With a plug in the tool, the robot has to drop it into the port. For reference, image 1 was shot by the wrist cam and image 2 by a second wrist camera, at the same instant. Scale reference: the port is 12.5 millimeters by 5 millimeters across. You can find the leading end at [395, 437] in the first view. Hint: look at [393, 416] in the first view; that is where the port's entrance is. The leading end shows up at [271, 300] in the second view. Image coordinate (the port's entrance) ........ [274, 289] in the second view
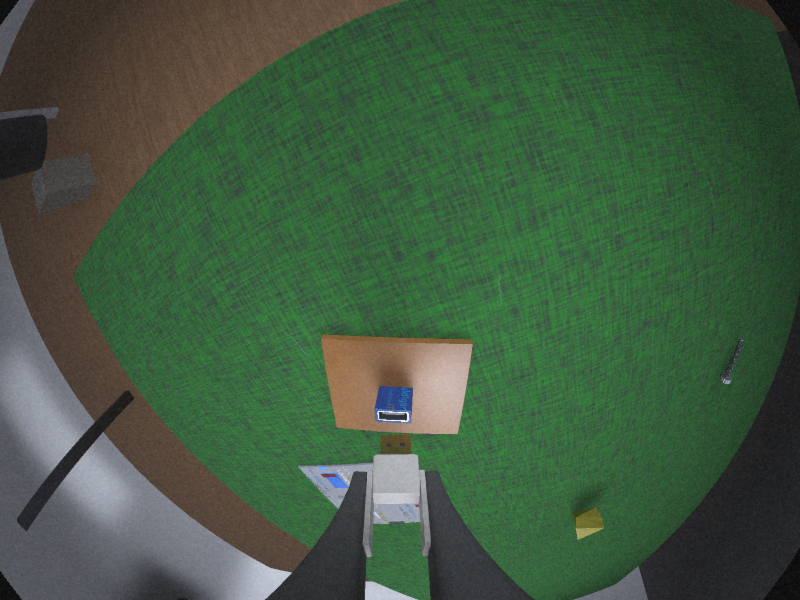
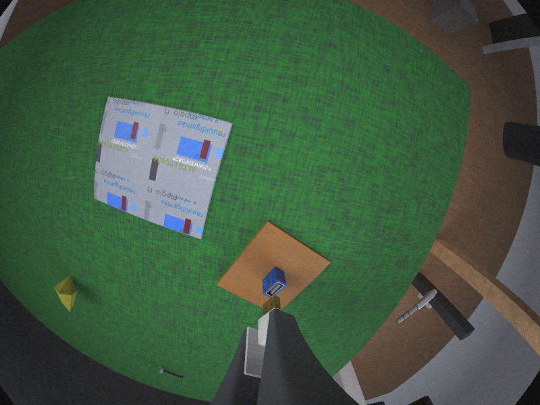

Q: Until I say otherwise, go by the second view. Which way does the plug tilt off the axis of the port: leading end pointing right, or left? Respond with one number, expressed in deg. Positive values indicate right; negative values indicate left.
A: 3
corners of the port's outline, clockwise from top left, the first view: [378, 411], [407, 413], [407, 420], [379, 419]
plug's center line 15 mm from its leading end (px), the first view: [395, 466]
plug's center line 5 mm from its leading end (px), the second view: [271, 306]
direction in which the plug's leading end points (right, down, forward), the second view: [0.00, -0.38, 0.92]
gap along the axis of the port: 10 mm
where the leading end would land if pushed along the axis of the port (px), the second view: [270, 289]
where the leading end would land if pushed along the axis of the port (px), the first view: [397, 419]

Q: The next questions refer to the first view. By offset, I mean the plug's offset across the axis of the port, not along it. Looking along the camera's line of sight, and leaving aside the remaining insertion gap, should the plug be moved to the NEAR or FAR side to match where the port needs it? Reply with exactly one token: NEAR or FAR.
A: NEAR

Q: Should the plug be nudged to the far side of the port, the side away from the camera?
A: No

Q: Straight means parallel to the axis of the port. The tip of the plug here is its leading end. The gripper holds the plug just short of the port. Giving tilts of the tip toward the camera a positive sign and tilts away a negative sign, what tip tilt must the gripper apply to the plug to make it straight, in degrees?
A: +2°
